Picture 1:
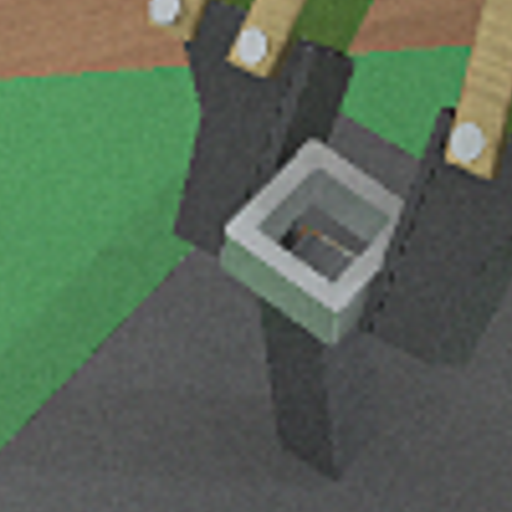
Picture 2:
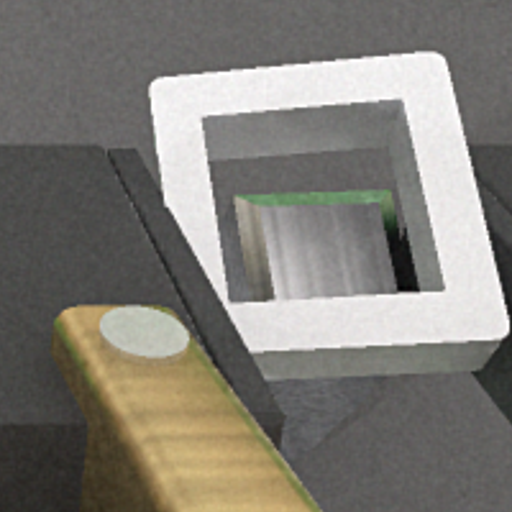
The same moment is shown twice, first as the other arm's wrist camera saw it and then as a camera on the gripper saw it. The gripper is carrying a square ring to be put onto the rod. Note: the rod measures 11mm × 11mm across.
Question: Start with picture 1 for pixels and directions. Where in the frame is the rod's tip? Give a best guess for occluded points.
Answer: x=312, y=265
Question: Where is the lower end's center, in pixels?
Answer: x=320, y=261
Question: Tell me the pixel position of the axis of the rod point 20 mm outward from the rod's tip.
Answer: x=303, y=172
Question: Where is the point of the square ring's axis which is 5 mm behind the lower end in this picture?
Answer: x=322, y=240
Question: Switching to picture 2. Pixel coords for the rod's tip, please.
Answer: x=329, y=260
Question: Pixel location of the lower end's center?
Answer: x=309, y=240
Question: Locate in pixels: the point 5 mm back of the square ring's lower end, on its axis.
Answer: x=313, y=218
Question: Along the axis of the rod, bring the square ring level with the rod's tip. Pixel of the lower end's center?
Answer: x=300, y=254
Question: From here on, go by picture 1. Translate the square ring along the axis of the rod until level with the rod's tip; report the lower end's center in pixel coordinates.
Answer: x=321, y=275
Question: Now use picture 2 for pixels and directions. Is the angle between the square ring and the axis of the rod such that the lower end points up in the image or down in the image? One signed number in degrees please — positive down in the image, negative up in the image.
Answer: -1.0
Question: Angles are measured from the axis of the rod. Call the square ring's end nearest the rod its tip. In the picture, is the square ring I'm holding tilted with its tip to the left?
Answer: No
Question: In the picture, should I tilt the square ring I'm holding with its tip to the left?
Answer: Yes
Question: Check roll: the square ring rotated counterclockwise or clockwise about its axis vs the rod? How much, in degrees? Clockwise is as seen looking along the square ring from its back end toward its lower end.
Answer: 0.0°
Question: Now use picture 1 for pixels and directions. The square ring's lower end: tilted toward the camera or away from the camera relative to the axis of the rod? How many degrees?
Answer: 4.5° away
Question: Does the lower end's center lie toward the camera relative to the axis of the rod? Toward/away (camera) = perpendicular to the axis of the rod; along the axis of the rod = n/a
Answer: Yes
